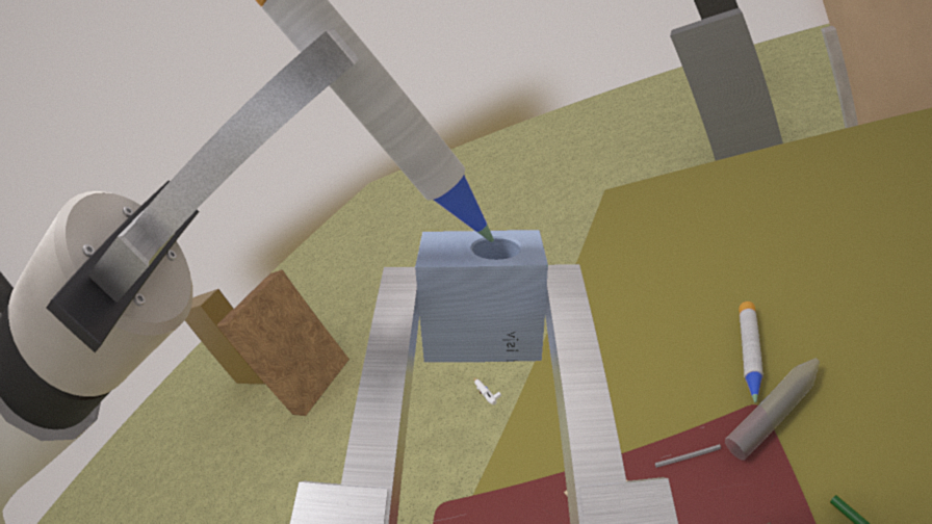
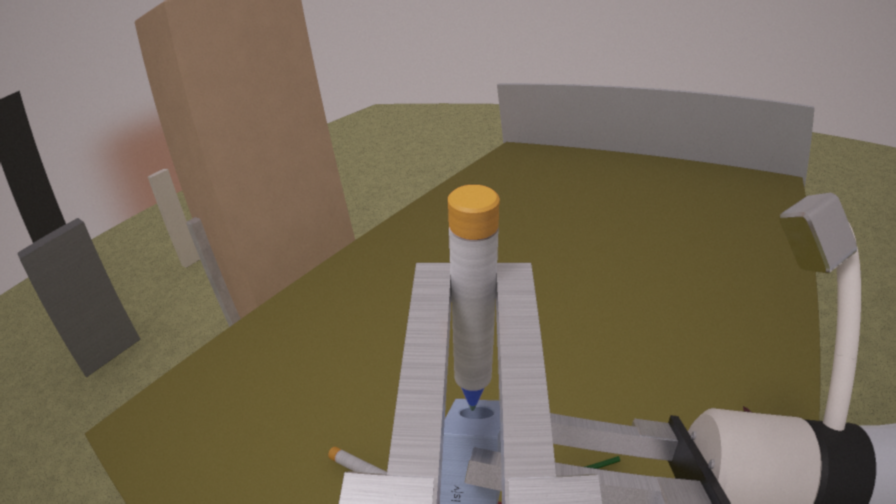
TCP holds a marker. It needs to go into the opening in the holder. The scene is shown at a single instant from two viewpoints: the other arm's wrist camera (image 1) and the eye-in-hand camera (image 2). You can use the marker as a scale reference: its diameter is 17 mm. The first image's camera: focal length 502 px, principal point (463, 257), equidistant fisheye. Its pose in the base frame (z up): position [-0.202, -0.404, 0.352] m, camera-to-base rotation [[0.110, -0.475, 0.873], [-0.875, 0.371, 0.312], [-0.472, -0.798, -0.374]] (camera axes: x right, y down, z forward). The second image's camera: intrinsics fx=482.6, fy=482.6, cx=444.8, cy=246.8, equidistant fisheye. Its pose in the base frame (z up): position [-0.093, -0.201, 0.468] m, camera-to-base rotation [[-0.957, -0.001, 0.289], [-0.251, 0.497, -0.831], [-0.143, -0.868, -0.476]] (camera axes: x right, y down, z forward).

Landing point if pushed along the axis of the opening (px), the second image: (472, 412)
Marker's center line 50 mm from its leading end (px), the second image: (473, 345)
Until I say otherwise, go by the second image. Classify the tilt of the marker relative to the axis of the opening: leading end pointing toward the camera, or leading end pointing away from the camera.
Away
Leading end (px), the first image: (492, 240)
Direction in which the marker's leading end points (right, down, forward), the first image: [0.58, 0.67, 0.45]
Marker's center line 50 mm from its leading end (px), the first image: (406, 135)
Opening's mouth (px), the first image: (496, 247)
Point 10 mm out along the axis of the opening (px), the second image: (476, 393)
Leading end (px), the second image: (472, 409)
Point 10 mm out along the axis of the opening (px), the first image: (496, 222)
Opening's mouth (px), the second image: (476, 411)
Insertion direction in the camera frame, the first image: [0.03, 0.88, 0.47]
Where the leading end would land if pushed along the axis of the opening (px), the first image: (492, 244)
